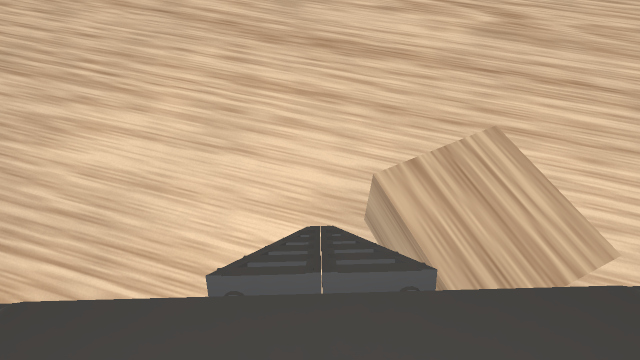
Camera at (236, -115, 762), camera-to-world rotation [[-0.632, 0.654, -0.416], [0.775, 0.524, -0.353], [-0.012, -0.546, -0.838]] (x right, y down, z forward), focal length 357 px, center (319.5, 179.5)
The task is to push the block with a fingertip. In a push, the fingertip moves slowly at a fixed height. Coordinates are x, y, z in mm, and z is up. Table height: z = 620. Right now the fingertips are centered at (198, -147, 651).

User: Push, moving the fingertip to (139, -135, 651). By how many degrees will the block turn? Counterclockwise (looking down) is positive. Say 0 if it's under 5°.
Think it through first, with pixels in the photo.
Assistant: The push goes from (320, 236) to (441, 146).
In the photo, it goes mostly right.
The center of mass is at (469, 234). Projected to the push's height, it's at (482, 218).
The push's line passes above the center of mass.
Pushing right, above the center of mass, turns it clockwise.
Answer: -32
